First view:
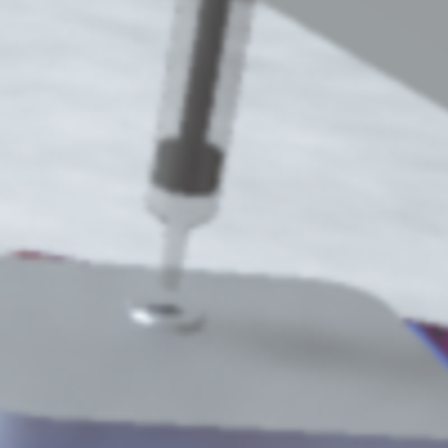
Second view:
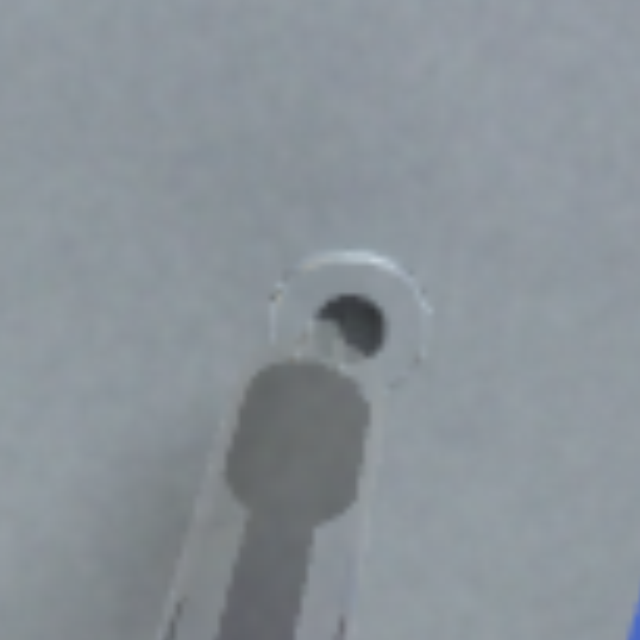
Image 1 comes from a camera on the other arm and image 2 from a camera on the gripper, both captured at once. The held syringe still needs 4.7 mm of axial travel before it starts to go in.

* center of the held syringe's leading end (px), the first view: (168, 286)
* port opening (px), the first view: (166, 309)
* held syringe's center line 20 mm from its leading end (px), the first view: (188, 167)
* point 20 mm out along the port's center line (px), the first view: (183, 189)
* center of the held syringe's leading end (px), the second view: (322, 337)
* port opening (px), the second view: (349, 329)
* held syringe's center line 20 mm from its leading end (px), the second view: (299, 442)
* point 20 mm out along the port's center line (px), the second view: (354, 435)
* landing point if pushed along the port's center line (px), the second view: (322, 314)
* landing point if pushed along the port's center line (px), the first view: (164, 314)

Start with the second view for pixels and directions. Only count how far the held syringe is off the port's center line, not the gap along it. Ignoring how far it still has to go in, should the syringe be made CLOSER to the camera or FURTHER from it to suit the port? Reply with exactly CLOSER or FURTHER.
FURTHER

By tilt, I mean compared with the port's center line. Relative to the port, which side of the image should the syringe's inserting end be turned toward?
Left

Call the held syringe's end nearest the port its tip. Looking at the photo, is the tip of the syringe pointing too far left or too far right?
It's pointing too far right.

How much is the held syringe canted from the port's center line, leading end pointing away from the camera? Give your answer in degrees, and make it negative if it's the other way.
+1
